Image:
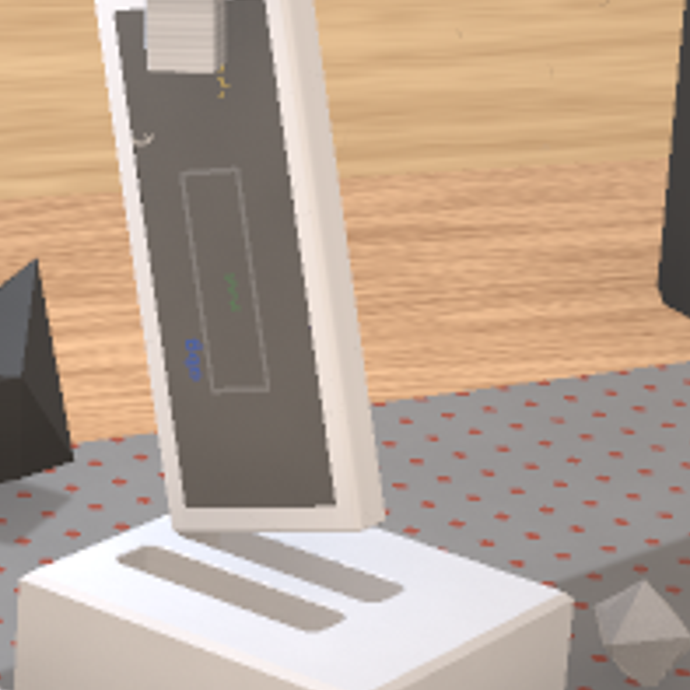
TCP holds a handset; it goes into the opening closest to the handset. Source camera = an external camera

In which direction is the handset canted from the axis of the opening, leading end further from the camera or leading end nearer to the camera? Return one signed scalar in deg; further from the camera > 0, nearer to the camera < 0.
-11
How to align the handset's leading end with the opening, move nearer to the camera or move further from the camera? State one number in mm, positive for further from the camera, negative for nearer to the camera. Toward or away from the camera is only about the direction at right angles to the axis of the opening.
-0.2
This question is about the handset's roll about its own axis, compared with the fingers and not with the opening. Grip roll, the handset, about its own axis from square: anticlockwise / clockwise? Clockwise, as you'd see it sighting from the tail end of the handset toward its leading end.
Clockwise
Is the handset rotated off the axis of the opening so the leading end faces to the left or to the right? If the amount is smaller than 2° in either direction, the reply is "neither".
Right
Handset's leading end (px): [277, 526]
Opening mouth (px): [290, 559]
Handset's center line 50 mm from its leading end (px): [241, 275]
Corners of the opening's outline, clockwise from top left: [172, 532], [211, 516], [411, 586], [373, 604]
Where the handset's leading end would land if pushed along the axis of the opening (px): [275, 557]
